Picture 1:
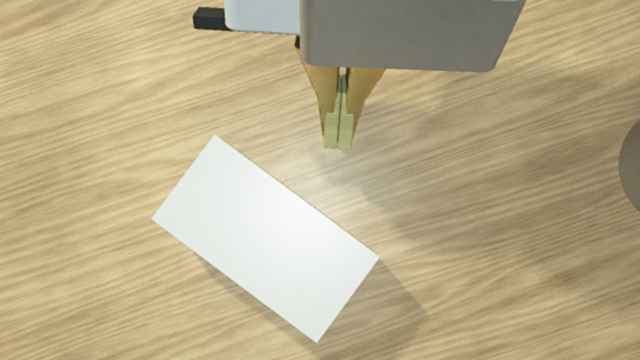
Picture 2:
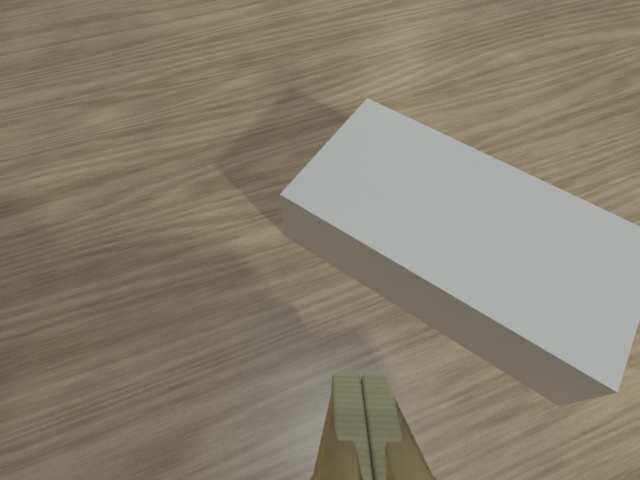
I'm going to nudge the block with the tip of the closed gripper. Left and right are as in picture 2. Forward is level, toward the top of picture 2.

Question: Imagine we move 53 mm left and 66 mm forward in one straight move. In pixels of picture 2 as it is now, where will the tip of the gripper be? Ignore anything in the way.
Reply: (181, 180)

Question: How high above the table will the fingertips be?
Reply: 15 mm

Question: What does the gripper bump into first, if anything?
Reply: Nothing

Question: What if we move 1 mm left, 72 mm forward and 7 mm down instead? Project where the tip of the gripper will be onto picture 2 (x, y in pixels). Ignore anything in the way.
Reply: (344, 181)
